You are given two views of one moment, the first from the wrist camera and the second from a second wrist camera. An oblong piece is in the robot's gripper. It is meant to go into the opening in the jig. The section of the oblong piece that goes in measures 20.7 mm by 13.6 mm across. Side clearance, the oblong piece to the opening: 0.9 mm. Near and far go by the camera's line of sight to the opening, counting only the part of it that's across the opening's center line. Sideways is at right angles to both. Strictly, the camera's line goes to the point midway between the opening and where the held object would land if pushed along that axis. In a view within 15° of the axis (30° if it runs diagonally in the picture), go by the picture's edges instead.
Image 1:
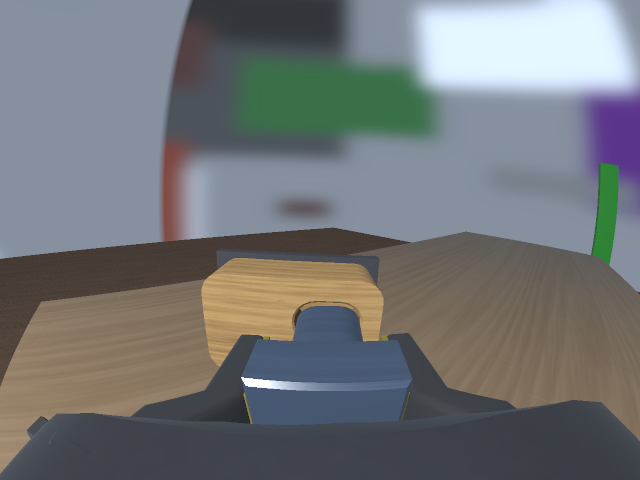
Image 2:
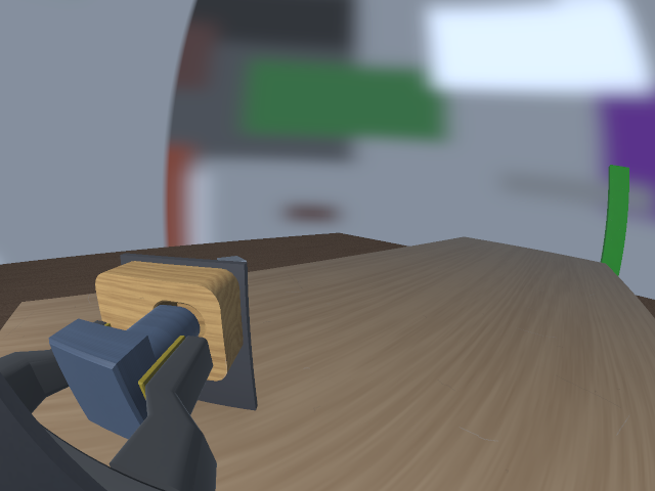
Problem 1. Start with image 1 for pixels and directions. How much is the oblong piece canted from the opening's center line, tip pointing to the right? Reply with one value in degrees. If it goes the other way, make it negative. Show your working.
Tip at (328,322)
30 mm back along its center line: (327,385)
If it were straight, that would be at (331,381)
The difference has a component of 4.4 px to the left
At about 4.28 px/mm, that's 4.4 / 4.28 = 1.0 mm
Its back end leans asin(1.0 / 30) = 2° that way, so its tip points to the right
Answer: 2
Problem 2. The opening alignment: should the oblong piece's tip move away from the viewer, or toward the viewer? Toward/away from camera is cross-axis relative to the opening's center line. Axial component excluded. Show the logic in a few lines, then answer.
Image 1: tip at (328,322), opening at (327,324)
Image 2: tip at (177,321), opening at (177,322)
Let g be the gap along the axis, d the offset away from image 1's camera, and s the offset to the right in image 1
s ≈ 0.3 mm
In image 1 it looks -0.5 mm out along the axis: 0.48 g + 0.88 d = -0.5
In image 2 it looks -0.6 mm across the axis (down is positive): 0.82 d + 0.57 s = -0.6
Solving: g = 0.7 mm, d = -0.9 mm
Answer: Away
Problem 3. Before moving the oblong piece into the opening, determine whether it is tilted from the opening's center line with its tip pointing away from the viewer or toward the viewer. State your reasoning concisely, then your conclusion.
If it were straight, the oblong piece would be seen about 28° from end-on
It's seen about 31° from end-on
Its back end leans 31 - 28 = 3° away from the viewer, so its tip points toward the viewer
Answer: Toward
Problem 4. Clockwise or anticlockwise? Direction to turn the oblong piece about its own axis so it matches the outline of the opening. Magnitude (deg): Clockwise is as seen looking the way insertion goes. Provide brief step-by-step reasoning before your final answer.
Across its tip, its midline runs from (300,322) to (355,322)
Matched to the opening, that would run from (300,320) to (355,323)
So it's rolled about 3° anticlockwise
Answer: Clockwise, 3°
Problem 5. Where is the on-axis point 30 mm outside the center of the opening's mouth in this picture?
(330,382)
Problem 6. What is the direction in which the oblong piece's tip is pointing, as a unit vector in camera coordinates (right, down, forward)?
[0.03, -0.23, 0.97]
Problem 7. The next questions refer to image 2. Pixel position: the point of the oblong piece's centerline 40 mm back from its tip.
(108,388)
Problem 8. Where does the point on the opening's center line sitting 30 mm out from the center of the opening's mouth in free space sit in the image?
(131,366)
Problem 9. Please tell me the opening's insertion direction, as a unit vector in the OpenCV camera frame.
[0.00, -0.18, 0.98]
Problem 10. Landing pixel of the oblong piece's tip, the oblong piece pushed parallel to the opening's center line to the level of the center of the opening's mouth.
(177,320)
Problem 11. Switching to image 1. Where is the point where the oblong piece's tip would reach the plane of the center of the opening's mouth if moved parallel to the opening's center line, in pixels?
(328,321)
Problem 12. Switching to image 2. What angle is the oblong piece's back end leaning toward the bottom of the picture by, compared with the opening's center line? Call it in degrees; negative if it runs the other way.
1
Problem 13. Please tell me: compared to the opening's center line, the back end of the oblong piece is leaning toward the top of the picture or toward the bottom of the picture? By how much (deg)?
Down, 1°
